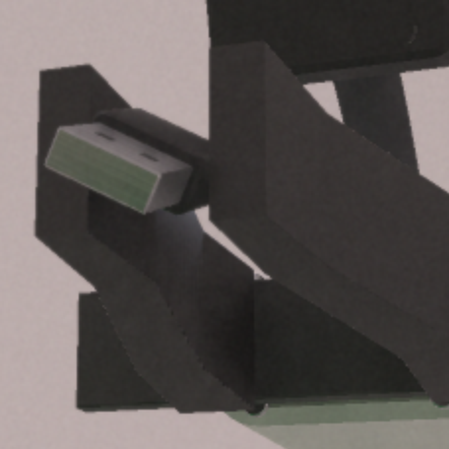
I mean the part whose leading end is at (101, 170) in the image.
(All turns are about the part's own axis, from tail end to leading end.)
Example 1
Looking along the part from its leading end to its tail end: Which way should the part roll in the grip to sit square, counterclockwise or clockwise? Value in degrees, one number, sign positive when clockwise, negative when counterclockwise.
-30
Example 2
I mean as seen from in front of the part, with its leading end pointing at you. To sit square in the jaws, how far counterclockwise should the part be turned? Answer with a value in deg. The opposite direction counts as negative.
30
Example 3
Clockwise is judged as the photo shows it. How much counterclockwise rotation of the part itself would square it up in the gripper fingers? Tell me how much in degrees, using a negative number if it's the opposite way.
30
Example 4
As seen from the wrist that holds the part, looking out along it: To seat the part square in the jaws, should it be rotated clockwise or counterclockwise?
Clockwise
